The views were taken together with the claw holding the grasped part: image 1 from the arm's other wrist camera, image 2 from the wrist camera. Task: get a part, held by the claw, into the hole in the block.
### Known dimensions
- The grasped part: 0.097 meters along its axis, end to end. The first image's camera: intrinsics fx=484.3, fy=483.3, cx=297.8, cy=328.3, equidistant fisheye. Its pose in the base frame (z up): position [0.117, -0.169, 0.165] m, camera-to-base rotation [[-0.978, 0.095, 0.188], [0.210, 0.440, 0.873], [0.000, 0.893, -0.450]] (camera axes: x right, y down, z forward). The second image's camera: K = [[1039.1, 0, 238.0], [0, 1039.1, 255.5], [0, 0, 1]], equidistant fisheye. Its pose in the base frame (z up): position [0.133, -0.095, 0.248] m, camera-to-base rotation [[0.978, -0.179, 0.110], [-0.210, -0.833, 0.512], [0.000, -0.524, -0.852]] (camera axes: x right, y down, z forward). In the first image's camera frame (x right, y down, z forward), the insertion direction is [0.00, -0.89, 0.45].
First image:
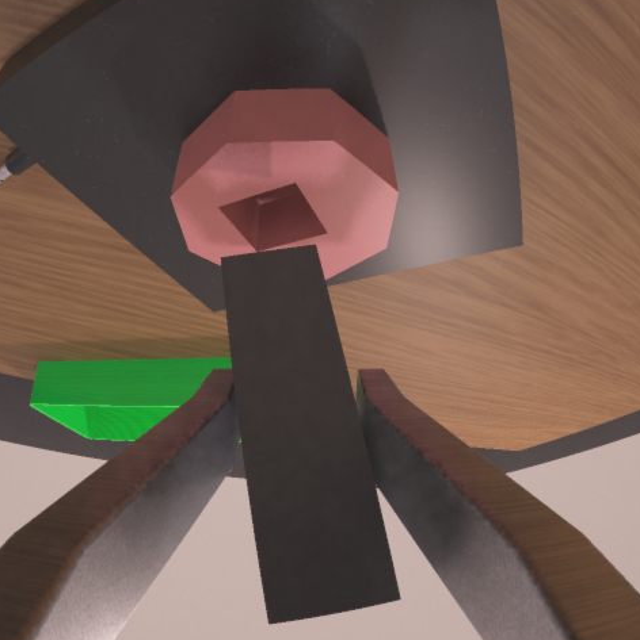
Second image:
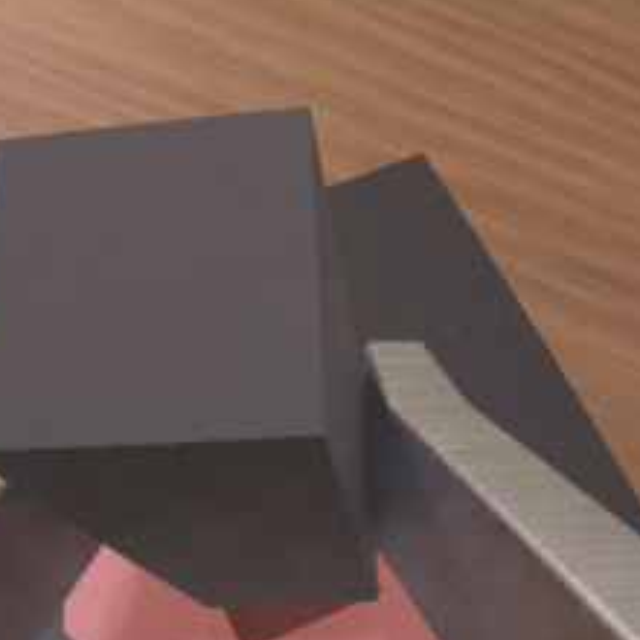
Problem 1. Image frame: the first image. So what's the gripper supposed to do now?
Swing the part's tail end 9° left and 6° away from the camera, pivoting on its tip. Roll it 24° counterclockwise, as seen from its tail end. Move the part 0.8 mm away from the camera. Then guide it straight in.
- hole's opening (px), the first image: [274, 220]
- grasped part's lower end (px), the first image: [271, 279]
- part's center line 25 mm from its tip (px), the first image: [283, 349]
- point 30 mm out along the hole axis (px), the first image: [271, 296]
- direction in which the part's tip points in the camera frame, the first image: [-0.17, -0.84, 0.52]
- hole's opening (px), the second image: [281, 555]
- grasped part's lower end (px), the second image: [290, 521]
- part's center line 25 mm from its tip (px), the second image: [268, 487]
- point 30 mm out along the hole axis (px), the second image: [289, 507]
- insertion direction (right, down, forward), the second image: [0.00, 0.52, 0.85]
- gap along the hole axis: 24.6 mm
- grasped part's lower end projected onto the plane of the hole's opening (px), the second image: [284, 560]
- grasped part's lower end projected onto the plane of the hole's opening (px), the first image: [273, 218]
